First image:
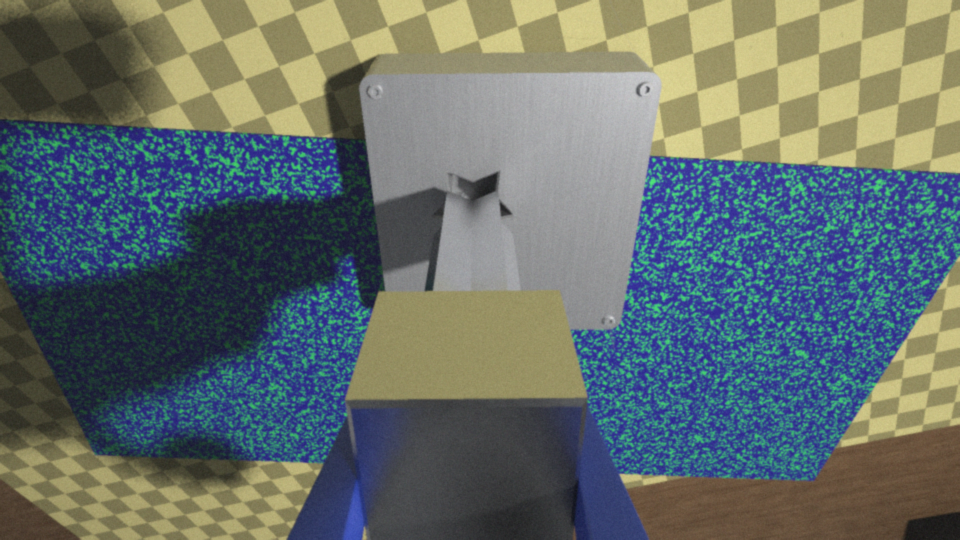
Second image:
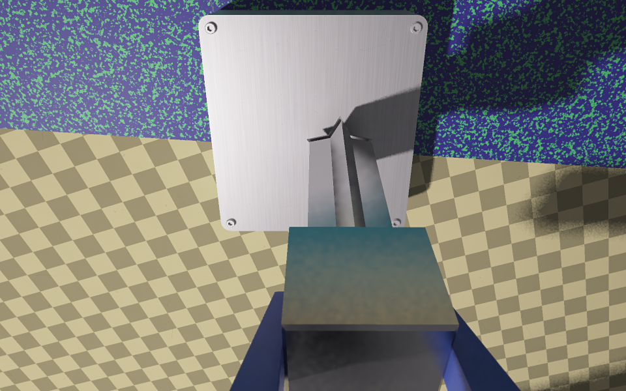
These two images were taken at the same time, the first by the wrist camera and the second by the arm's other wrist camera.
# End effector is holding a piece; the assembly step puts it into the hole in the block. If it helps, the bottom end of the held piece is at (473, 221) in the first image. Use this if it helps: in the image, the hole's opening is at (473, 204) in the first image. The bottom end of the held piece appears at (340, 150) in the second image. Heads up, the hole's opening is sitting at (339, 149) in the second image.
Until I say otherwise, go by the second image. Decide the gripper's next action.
Tilt the piece's rear end 6.3 degrees closer to the camera, pivoting on its tip. Move the piece 2.8 mm farther from the camera. Then push it straight in.
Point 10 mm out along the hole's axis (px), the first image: (473, 216)
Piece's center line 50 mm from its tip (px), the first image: (472, 288)
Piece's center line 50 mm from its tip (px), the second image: (346, 209)
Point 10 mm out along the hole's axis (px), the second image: (340, 156)
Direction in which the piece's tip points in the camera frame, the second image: [0.00, -0.56, 0.83]
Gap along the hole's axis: 8.7 mm
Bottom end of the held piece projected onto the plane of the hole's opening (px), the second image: (339, 144)
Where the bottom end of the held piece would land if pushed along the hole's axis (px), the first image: (473, 210)
